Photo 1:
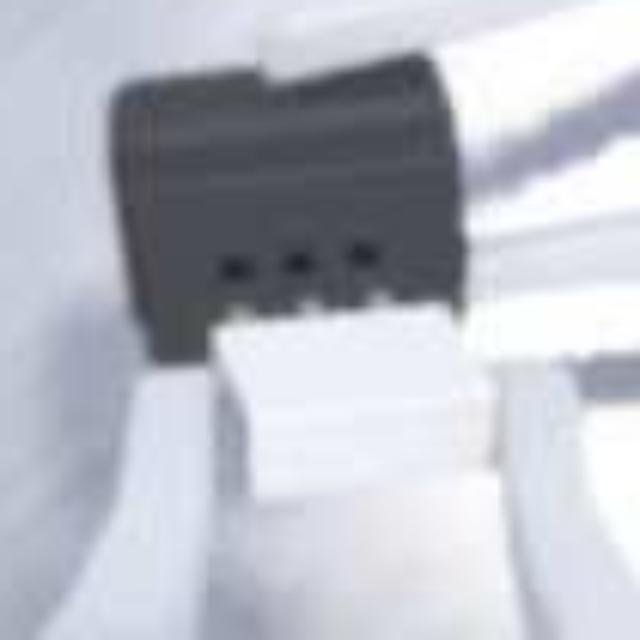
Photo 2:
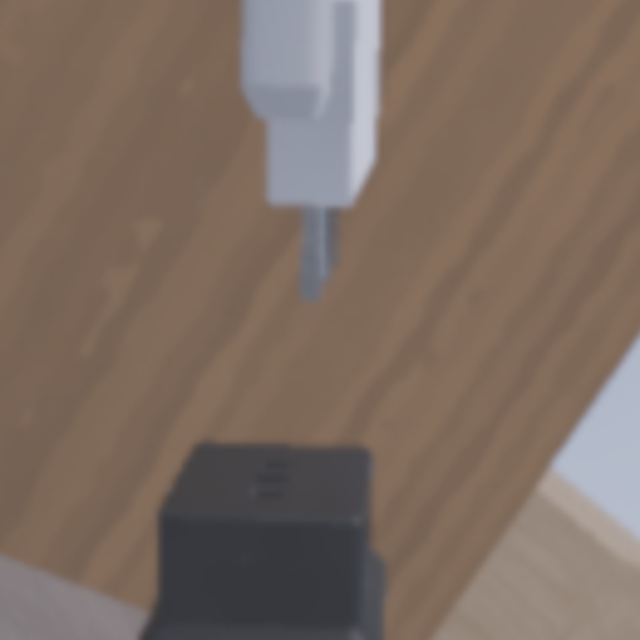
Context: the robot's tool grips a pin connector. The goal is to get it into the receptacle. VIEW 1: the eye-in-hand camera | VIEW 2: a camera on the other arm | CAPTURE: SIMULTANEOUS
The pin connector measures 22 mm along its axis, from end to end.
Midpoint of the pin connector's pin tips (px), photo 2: (320, 281)
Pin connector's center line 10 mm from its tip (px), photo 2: (323, 149)

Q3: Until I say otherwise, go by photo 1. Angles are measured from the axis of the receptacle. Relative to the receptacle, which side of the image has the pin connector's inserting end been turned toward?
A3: Left

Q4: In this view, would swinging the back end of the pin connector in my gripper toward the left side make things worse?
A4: No
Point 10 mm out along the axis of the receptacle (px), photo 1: (308, 319)
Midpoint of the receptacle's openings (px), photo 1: (300, 266)
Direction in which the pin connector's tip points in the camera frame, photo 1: [-0.22, -0.44, 0.87]

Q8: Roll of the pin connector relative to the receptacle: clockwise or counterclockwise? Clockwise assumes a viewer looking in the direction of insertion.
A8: Clockwise

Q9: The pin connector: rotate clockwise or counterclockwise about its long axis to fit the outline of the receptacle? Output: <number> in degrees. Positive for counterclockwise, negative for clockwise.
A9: +4
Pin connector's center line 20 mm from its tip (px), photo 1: (369, 433)
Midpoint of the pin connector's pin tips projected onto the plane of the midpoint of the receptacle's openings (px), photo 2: (315, 477)
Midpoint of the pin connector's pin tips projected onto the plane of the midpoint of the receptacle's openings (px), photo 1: (294, 226)

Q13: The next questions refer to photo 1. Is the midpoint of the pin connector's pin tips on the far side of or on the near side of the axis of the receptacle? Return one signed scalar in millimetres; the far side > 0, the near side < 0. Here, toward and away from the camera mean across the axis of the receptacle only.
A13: -3.4
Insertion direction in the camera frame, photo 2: [-0.02, 0.94, 0.35]
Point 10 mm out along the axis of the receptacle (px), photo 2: (275, 352)
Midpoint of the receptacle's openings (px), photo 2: (273, 476)
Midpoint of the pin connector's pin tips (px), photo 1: (307, 310)
